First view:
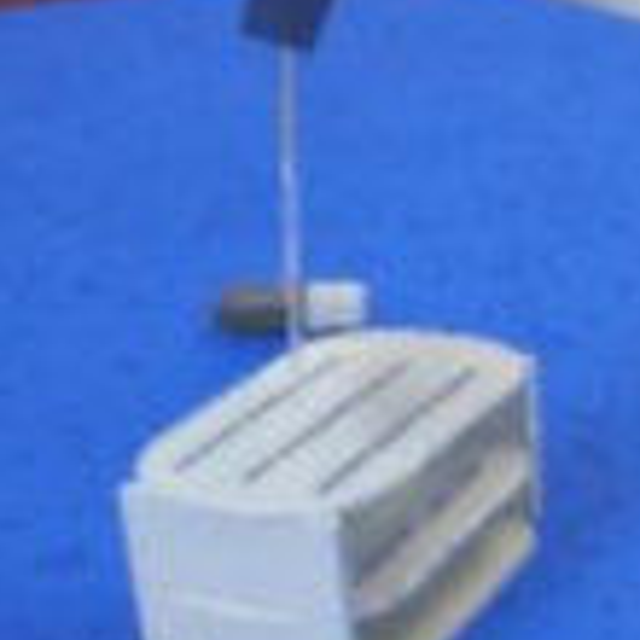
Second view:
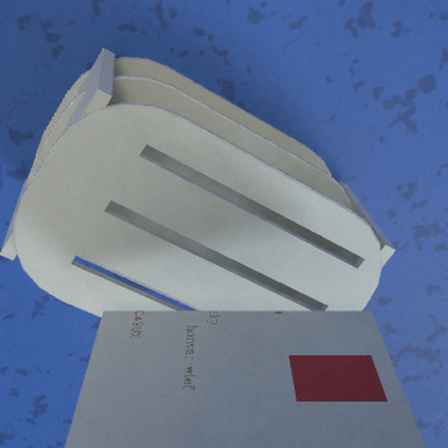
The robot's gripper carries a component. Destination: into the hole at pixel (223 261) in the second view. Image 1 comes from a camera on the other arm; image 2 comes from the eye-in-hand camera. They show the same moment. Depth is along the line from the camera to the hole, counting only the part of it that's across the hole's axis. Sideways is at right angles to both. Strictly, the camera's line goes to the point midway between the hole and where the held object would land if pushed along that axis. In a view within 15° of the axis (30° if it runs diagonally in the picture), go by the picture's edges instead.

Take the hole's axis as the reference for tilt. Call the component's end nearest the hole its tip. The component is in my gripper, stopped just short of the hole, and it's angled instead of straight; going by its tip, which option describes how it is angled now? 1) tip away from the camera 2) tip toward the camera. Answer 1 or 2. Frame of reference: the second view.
1
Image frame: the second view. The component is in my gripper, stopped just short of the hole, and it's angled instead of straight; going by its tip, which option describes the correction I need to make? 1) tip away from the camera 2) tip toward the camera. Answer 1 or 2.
2
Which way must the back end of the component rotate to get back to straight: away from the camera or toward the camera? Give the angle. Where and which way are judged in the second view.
Away from the camera, 4°
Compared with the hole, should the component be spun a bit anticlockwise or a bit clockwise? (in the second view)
clockwise
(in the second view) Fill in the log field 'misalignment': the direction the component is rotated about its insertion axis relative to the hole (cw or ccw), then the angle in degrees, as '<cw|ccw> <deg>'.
ccw 32
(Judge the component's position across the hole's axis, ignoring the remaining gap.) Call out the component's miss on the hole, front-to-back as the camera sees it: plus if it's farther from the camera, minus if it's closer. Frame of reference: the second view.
+5.4 mm
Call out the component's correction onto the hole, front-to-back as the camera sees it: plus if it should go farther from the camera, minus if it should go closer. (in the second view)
-5.4 mm
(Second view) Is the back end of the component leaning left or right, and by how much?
Left, 7°
